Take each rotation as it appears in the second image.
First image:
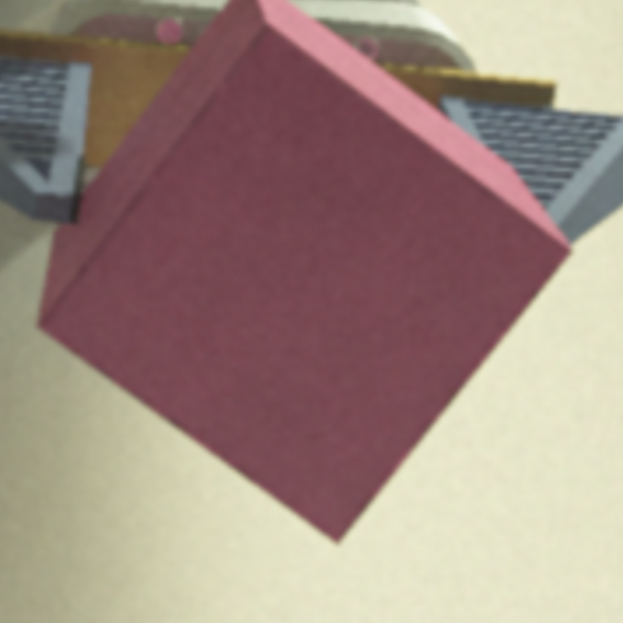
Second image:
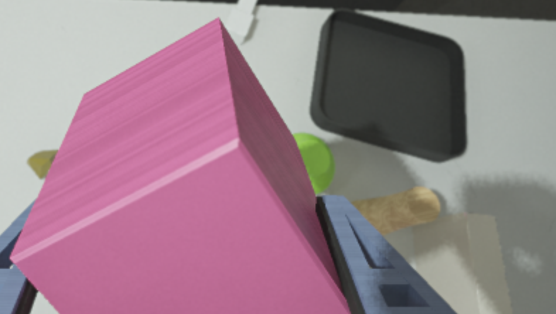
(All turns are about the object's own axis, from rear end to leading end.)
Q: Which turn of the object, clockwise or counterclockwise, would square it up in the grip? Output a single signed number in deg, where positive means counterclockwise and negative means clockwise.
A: -31

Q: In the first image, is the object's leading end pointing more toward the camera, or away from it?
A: toward

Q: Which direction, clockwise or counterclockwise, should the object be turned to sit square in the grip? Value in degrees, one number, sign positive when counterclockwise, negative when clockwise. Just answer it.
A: -31
